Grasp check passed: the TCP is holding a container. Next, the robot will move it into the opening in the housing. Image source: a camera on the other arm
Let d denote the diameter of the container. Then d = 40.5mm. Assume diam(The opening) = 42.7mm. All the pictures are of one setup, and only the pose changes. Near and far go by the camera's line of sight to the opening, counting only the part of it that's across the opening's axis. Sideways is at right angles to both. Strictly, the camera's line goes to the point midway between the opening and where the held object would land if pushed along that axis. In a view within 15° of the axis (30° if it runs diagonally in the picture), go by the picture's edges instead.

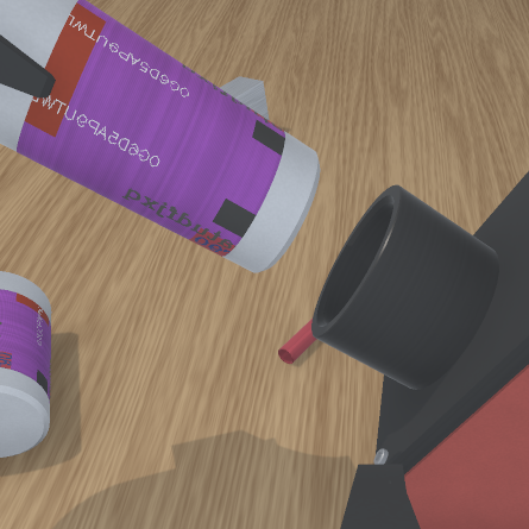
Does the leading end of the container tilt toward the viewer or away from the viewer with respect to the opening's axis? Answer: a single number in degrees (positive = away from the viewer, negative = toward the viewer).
9
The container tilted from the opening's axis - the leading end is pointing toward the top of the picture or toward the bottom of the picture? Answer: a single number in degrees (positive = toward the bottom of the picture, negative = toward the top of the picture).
-1
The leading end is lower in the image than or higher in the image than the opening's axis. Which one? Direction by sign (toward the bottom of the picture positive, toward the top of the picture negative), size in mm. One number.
-2

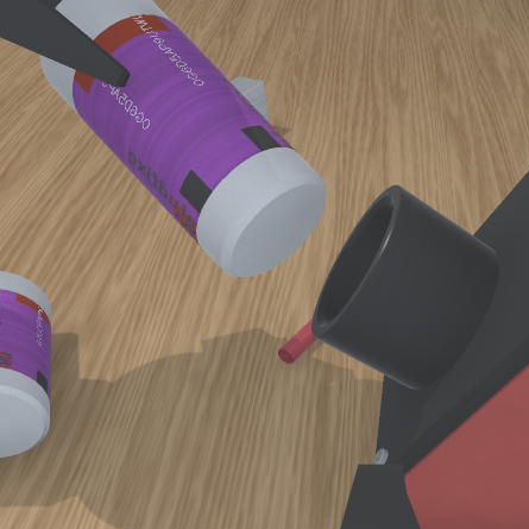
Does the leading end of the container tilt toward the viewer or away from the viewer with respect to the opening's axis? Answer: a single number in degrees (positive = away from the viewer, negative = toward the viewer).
-31
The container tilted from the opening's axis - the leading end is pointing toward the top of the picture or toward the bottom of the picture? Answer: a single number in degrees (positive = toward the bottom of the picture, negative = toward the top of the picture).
15
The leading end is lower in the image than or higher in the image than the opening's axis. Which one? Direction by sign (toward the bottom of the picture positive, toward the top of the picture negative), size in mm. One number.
4

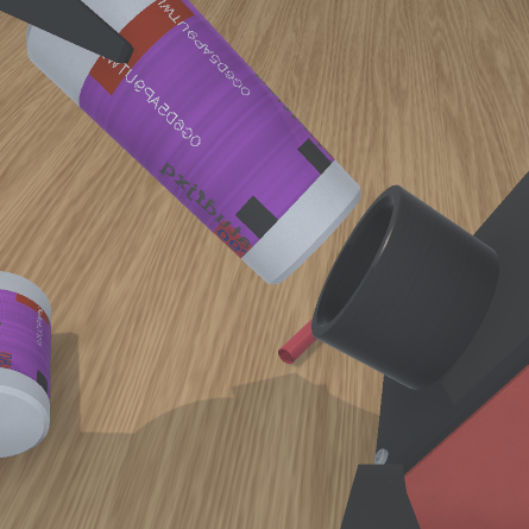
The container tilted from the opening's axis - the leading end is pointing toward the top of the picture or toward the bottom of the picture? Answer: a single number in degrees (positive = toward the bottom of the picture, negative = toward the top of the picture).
15
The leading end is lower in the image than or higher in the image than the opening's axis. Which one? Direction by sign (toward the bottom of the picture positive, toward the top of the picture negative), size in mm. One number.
0

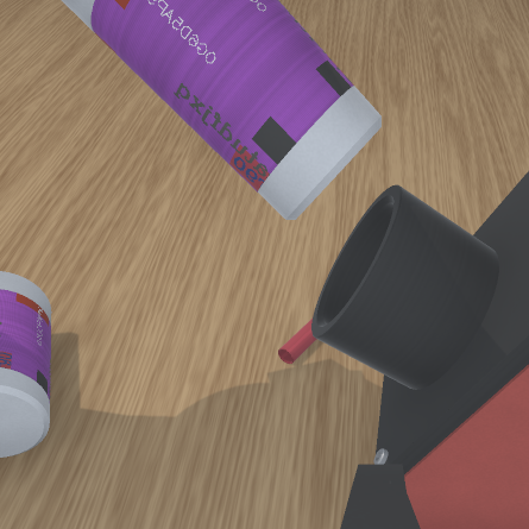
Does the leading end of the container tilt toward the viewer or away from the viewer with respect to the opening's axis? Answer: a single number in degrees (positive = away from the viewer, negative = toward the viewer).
-7
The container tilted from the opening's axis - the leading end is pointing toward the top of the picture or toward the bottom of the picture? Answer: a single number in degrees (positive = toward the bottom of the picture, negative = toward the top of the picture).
14
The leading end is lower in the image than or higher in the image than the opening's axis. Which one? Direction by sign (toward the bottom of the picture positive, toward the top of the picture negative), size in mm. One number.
-19

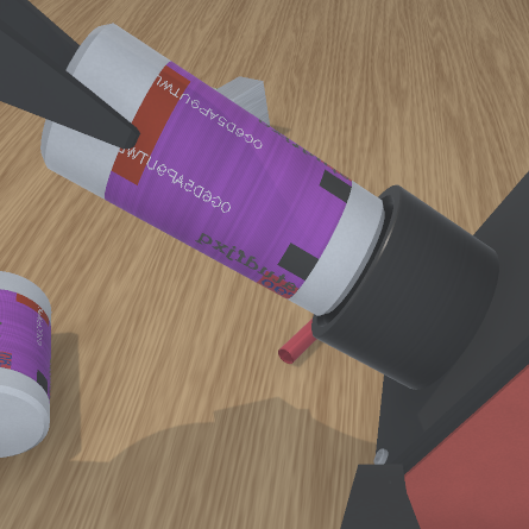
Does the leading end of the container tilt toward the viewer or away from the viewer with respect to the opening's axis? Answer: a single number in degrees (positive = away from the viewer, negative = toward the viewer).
0
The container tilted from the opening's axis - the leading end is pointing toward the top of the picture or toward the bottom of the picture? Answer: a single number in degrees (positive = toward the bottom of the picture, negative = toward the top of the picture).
0
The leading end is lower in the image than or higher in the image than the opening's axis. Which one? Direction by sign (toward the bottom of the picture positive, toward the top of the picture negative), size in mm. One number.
0
